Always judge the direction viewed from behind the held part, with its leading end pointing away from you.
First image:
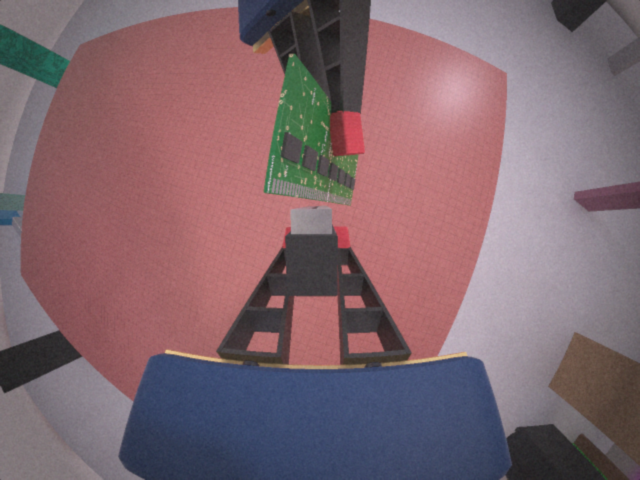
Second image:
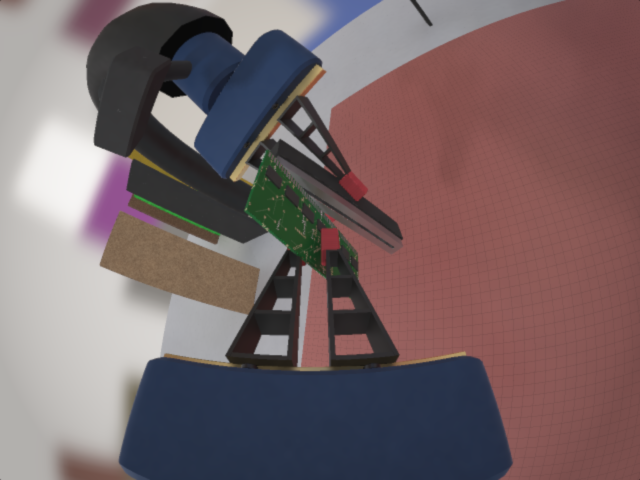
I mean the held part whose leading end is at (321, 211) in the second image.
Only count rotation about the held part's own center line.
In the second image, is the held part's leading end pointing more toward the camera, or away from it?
Away
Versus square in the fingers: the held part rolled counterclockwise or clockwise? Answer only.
Counterclockwise
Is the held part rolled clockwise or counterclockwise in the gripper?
Counterclockwise
